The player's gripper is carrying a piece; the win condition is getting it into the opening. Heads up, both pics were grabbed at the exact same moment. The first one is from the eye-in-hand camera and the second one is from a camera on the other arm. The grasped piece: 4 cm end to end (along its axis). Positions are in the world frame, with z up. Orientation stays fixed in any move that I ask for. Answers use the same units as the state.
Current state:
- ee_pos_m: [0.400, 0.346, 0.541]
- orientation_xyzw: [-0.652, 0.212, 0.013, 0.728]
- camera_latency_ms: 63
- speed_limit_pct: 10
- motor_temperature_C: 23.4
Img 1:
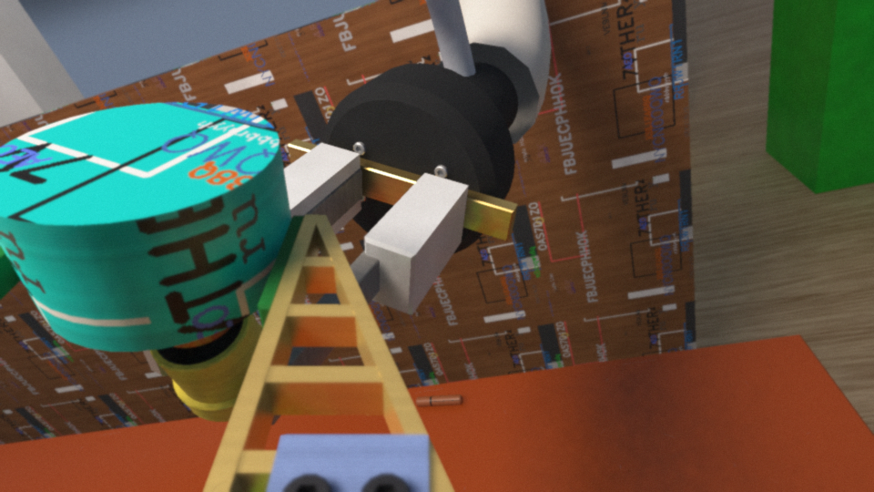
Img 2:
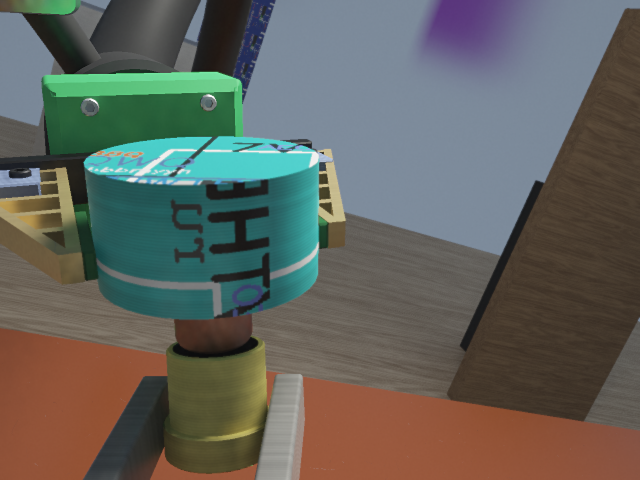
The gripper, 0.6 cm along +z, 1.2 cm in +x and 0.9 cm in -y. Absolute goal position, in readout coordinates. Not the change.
[0.412, 0.337, 0.547]
